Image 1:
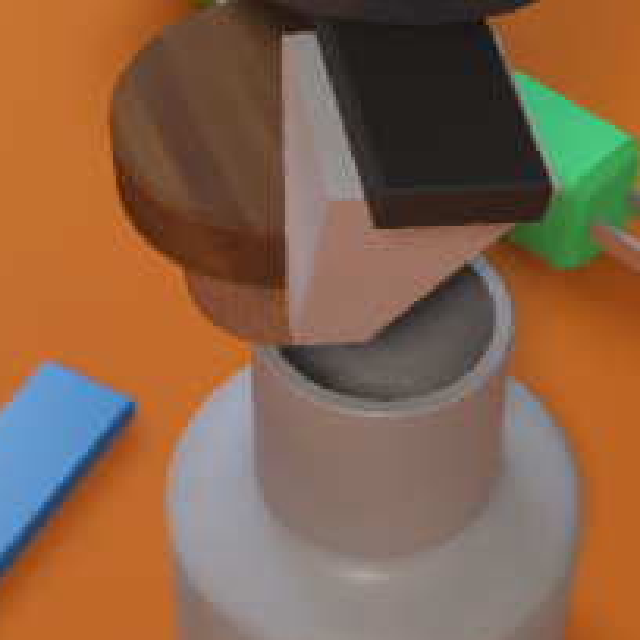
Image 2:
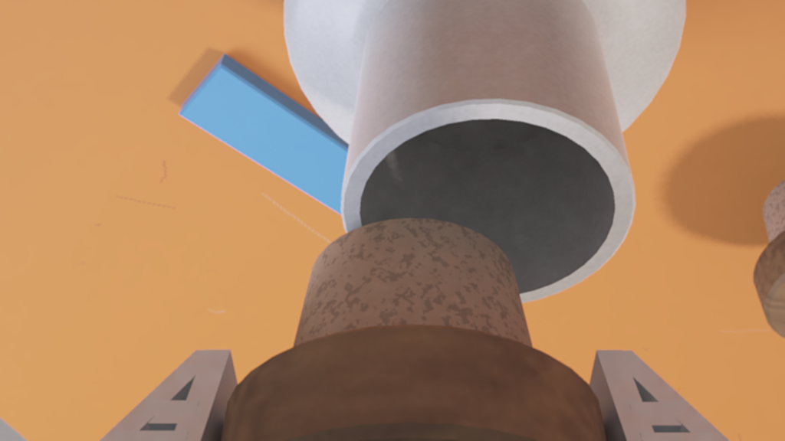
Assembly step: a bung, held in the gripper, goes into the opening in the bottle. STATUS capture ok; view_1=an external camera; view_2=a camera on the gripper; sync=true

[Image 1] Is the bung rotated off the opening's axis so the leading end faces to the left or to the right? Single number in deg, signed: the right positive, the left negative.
1

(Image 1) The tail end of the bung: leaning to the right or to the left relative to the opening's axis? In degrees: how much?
Left, 1°

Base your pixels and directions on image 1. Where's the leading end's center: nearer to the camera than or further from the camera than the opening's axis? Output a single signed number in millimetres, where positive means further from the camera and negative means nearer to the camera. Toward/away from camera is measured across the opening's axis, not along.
6.7

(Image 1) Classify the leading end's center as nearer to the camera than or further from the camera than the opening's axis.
Further

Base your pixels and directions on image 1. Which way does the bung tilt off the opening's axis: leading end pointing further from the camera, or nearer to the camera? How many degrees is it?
Further, 3°

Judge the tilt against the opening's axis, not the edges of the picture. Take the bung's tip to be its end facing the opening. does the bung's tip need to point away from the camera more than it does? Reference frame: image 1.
no
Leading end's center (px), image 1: (285,268)
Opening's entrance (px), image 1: (381,311)
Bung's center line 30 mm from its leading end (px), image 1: (278,124)
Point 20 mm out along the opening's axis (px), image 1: (385,214)
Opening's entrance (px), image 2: (485,218)
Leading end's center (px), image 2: (412,287)
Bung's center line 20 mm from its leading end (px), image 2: (412,413)
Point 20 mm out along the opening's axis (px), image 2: (489,343)
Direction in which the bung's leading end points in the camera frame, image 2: [0.01, -0.74, 0.68]
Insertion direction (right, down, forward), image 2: [0.06, -0.71, 0.70]
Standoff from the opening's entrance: 2.0 mm
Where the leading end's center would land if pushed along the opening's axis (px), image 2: (412,276)
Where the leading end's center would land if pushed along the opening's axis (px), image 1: (285,277)
